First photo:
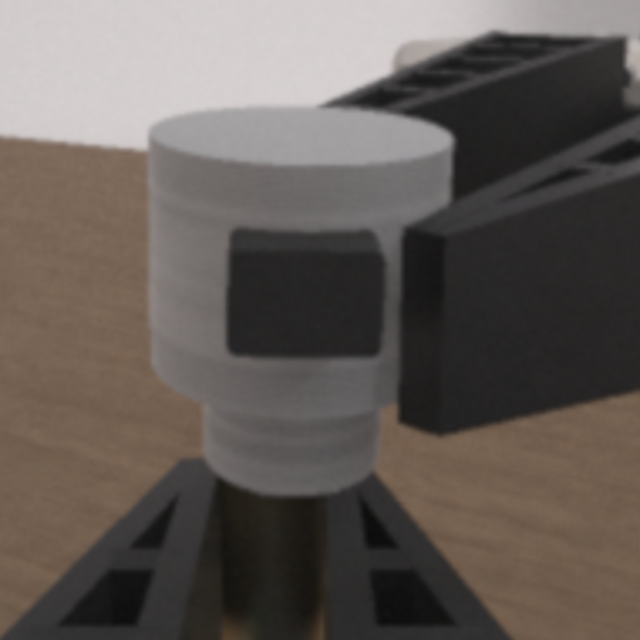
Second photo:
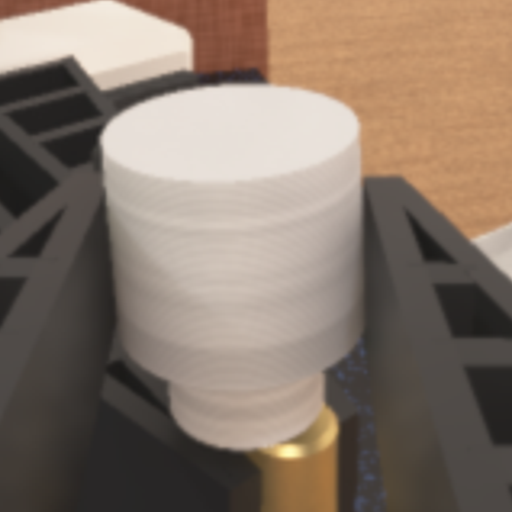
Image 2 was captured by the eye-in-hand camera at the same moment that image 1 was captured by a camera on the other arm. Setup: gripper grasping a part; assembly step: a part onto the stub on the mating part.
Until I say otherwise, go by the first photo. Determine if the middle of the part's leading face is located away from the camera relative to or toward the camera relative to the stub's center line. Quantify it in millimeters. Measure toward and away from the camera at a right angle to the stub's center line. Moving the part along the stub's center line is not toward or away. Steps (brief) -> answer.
The first photo: leading end at (292, 451), stub at (271, 439)
The second photo: leading end at (247, 398), stub at (288, 416)
Let g be the gap along the axis, d the offset away from the first photo's camera, and s the offset to the right in the first photo
s ≈ 2.1 mm
In the first photo it looks -1.2 mm out along the axis: 0.9 g + 0.43 d = -1.2
In the second photo it looks 1.8 mm out along the axis: 0.8 g - 0.43 d - 0.42 s = 1.8
Solving: g = 0.9 mm, d = -4.6 mm
Final answer: toward, 4.6 mm
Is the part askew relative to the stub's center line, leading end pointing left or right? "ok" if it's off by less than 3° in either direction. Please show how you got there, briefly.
Leading end at (292, 451)
30 mm back along its center line: (300, 155)
If it were straight, that would be at (291, 152)
The difference has a component of 8.5 px right
At about 10.85 px/mm, that's 8.5 / 10.85 = 0.8 mm
Its rear end leans asin(0.8 / 30) = 2° that way, so its leading end points left
Final answer: ok
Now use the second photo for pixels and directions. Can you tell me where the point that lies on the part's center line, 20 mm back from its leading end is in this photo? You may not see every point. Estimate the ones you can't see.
(236, 233)
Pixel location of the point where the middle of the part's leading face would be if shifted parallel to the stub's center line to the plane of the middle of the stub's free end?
(247, 404)
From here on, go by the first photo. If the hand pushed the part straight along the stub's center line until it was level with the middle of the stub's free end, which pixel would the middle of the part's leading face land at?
(292, 459)
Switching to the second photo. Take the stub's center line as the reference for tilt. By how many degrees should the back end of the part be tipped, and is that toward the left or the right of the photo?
3°, toward the right.
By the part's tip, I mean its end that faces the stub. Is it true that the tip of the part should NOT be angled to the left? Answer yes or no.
no
